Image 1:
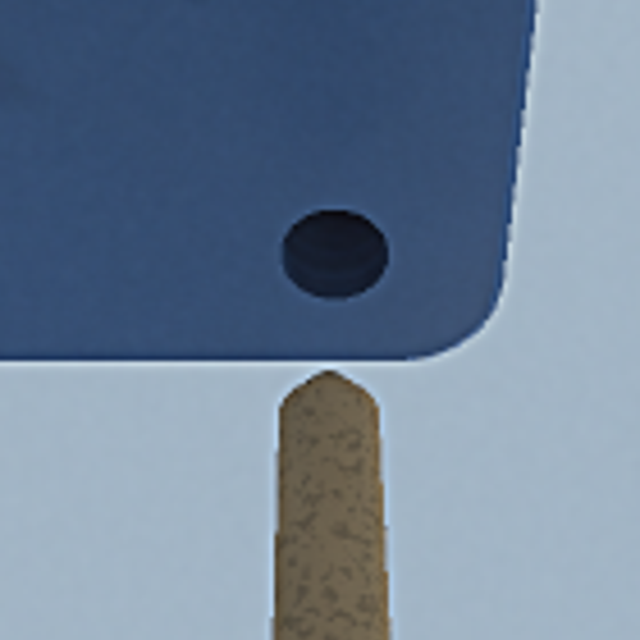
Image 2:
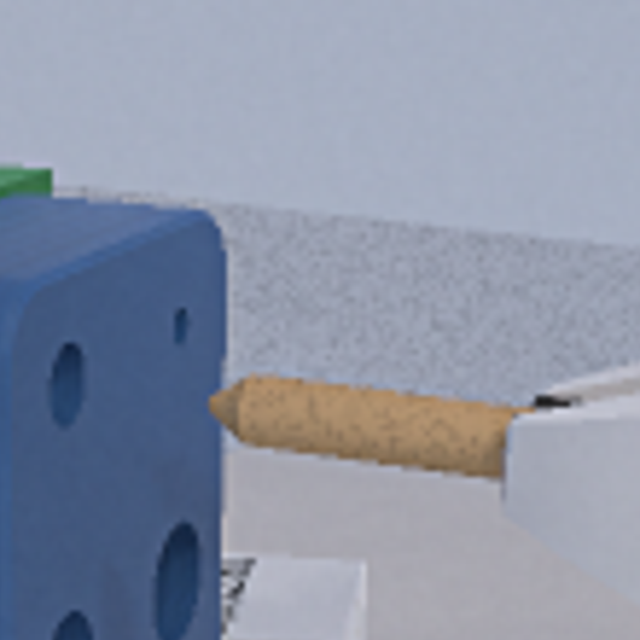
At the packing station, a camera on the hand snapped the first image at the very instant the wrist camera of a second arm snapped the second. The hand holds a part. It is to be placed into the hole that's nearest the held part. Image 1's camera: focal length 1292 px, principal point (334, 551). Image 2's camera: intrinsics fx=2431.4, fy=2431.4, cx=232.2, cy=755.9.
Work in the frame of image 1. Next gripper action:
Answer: It's lined up and straight, so slide it straight in.
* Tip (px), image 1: (328, 377)
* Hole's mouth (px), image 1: (334, 255)
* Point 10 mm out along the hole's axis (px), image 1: (334, 324)
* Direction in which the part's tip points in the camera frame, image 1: [-0.01, -0.74, 0.67]
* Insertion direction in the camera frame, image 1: [0.00, -0.75, 0.66]
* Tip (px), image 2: (210, 404)
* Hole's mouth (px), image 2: (67, 385)
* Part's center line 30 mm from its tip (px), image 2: (466, 438)
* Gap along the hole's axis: 17.5 mm
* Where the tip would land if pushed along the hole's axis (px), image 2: (69, 388)
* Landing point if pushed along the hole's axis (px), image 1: (329, 251)
